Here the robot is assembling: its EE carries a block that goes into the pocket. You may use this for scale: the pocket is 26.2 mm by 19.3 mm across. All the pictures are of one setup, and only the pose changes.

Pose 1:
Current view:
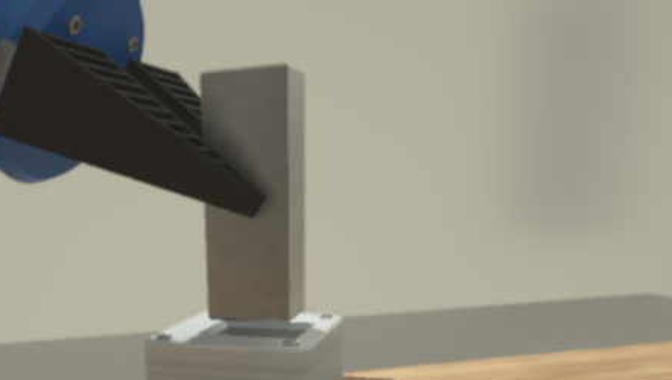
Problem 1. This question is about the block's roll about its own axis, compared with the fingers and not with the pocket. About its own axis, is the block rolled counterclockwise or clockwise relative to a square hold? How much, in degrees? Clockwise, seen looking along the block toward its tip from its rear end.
0°

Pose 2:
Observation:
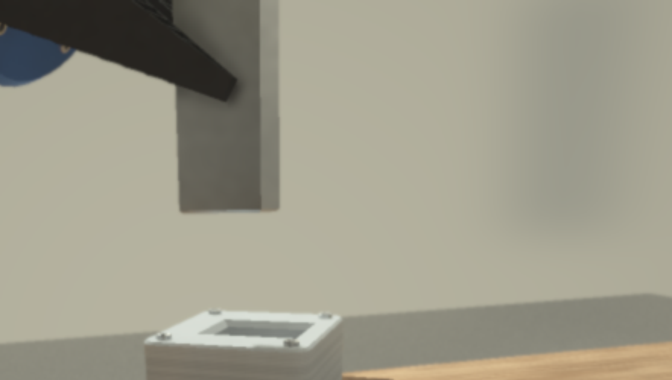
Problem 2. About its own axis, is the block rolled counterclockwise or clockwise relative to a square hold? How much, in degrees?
0°

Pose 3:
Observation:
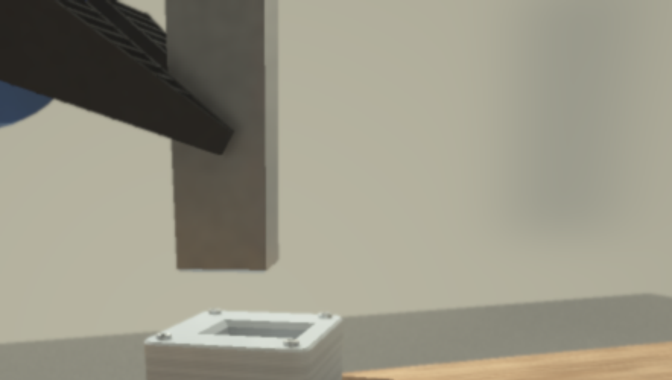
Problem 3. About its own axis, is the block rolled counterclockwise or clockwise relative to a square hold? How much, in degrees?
counterclockwise, 6°

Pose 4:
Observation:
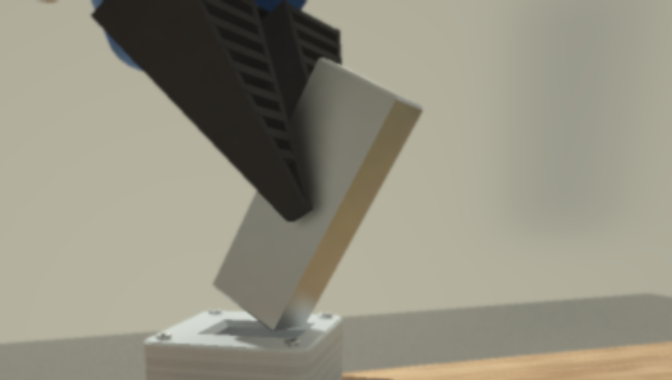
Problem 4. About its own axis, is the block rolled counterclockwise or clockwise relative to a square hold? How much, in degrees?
0°

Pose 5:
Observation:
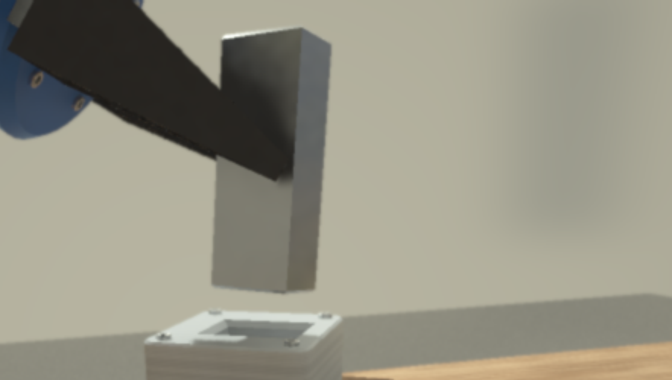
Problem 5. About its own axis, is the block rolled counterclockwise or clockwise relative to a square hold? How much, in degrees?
clockwise, 25°

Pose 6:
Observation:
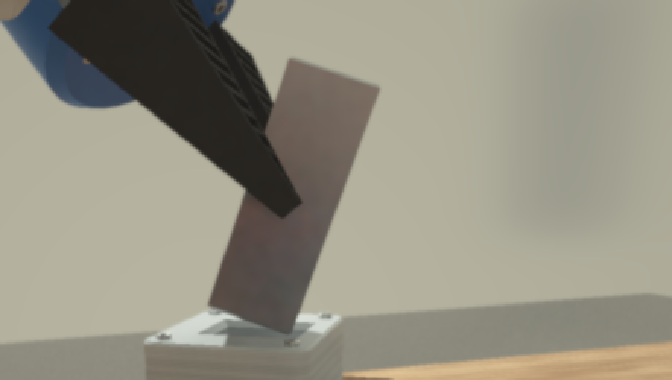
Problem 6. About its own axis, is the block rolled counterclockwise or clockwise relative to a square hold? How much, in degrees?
counterclockwise, 14°

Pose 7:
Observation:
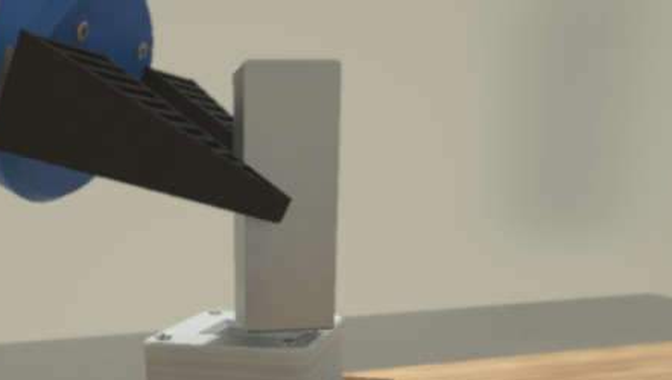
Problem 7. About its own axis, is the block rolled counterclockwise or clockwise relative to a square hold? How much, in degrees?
counterclockwise, 28°

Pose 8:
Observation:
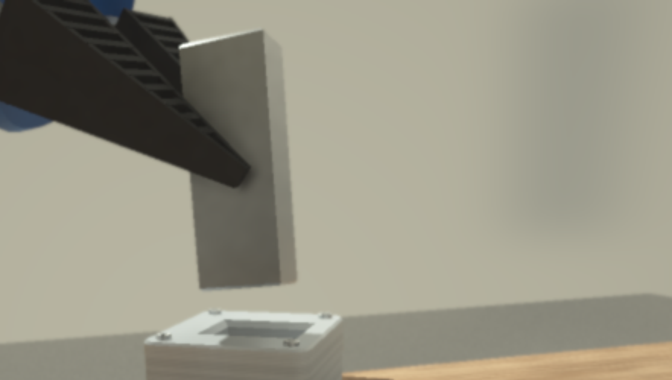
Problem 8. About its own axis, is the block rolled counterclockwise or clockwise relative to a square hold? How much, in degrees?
counterclockwise, 1°
